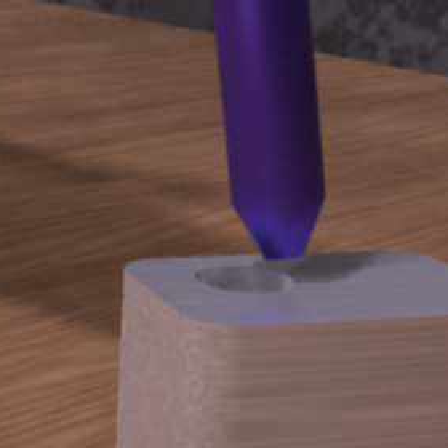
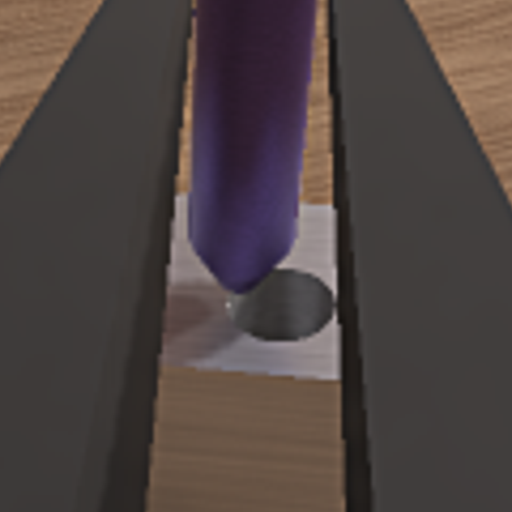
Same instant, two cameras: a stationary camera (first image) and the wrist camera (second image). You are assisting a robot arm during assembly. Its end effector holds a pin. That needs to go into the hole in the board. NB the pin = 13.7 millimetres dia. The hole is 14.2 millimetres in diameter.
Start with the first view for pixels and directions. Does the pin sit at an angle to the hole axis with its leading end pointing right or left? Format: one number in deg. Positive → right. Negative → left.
+9
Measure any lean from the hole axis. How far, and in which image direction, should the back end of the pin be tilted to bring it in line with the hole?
9° to the right
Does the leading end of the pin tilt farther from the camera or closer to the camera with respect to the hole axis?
Closer
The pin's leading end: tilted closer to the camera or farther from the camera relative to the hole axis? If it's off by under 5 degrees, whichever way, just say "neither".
Closer
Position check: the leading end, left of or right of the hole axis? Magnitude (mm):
Right, 5 mm
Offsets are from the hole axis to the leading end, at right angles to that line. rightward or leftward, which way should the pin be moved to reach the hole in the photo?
leftward
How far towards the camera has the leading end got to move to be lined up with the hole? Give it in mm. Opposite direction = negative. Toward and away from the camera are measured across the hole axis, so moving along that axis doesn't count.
+2
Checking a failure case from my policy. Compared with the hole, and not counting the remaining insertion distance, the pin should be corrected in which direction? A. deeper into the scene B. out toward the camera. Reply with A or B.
B
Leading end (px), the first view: [284, 257]
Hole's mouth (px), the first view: [244, 279]
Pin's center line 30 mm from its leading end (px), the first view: [265, 45]
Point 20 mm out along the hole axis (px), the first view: [253, 141]
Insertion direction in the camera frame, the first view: [-0.09, 0.94, 0.34]
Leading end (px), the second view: [238, 275]
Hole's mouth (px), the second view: [281, 303]
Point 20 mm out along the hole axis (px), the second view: [281, 170]
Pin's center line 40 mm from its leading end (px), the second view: [254, 35]
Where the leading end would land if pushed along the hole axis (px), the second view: [239, 296]
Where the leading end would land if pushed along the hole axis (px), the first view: [282, 278]
